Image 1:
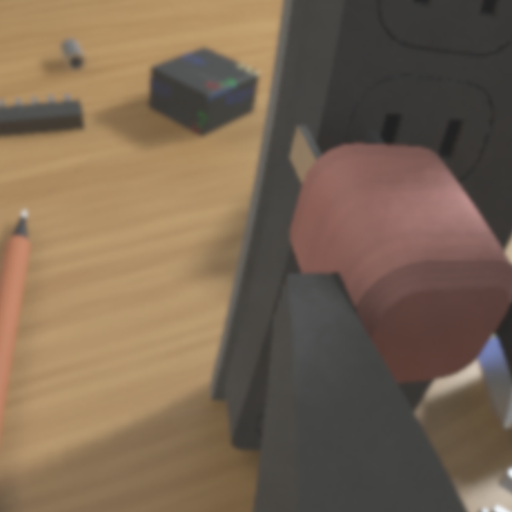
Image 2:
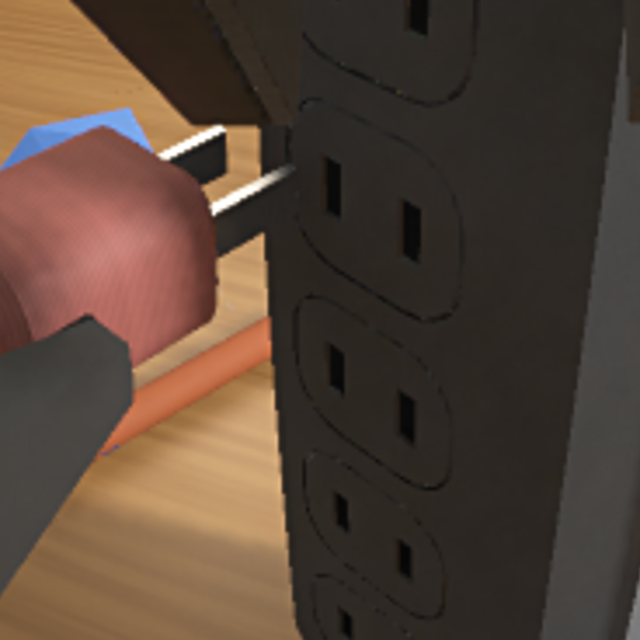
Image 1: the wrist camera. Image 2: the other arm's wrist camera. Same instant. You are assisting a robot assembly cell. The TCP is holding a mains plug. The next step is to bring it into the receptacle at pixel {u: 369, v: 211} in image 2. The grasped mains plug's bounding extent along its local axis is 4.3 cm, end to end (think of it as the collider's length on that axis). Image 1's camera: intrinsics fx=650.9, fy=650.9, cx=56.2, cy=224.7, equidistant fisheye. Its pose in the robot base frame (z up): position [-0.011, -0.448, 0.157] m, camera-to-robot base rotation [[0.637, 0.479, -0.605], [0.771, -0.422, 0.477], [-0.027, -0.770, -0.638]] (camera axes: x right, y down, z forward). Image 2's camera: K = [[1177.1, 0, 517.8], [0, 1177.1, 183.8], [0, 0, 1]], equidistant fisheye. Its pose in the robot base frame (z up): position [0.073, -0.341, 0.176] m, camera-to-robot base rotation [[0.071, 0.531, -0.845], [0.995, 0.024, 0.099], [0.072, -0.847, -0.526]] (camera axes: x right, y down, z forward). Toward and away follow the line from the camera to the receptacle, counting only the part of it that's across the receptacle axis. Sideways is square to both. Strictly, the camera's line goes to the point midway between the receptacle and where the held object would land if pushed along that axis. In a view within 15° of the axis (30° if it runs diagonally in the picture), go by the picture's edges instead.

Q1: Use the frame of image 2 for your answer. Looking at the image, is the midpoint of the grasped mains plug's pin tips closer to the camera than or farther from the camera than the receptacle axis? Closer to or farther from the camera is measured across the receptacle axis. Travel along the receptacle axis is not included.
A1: farther
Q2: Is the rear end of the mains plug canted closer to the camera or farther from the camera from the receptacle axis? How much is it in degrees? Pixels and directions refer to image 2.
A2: 3° closer
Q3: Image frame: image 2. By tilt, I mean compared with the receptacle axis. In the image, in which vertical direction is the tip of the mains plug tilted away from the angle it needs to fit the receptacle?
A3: Up
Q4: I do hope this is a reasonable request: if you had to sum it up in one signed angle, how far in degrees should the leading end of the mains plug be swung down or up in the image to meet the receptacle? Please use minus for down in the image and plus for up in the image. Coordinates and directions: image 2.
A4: -2°
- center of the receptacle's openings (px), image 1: x=420, y=136
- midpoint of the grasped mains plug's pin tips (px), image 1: x=332, y=142
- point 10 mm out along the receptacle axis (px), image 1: x=442, y=169
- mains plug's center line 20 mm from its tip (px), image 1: x=374, y=217
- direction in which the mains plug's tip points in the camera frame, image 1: [0.02, -0.64, 0.77]
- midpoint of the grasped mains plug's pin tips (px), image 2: x=259, y=167
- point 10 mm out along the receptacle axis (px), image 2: x=302, y=246
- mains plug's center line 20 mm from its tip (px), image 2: x=130, y=235
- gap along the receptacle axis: 2 mm
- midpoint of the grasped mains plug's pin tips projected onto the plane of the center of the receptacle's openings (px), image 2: x=270, y=162
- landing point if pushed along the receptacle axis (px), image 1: x=329, y=136
